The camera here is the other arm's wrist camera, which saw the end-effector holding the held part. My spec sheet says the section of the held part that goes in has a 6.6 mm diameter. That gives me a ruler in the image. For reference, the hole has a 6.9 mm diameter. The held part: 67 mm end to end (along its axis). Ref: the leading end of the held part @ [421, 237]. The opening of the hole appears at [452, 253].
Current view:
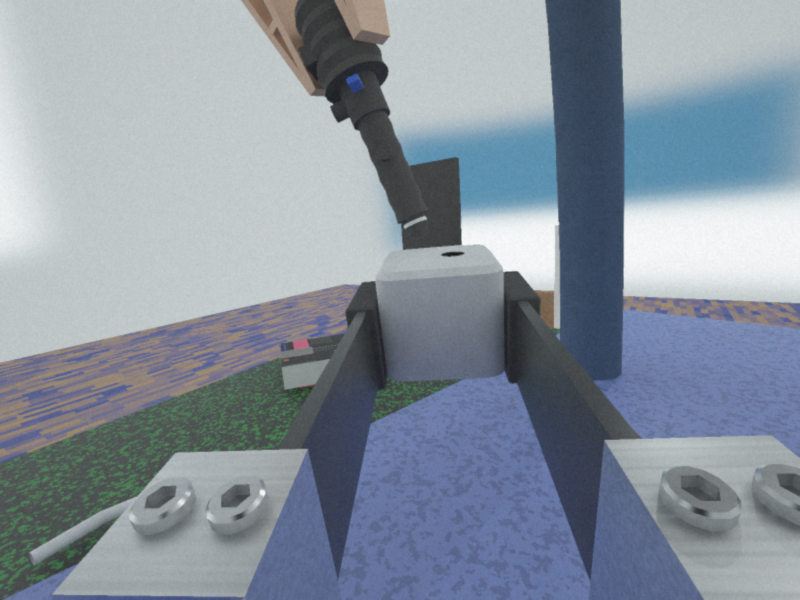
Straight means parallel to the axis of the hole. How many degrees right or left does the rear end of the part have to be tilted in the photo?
19° right.

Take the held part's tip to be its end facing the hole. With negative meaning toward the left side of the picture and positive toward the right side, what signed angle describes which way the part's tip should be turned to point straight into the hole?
-19°

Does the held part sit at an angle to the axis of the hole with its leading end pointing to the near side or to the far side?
Near side

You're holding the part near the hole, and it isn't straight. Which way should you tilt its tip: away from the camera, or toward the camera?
away

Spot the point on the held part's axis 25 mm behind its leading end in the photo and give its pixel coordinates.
[386, 153]

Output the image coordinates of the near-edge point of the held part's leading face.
[420, 237]

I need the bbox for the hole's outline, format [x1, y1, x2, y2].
[440, 251, 464, 256]

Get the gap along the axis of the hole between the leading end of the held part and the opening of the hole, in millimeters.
5.9 mm

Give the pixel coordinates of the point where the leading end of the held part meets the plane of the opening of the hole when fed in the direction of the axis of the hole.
[422, 257]

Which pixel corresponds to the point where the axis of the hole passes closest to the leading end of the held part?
[451, 233]

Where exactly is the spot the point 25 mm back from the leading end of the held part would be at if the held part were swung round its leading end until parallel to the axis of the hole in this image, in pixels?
[413, 141]
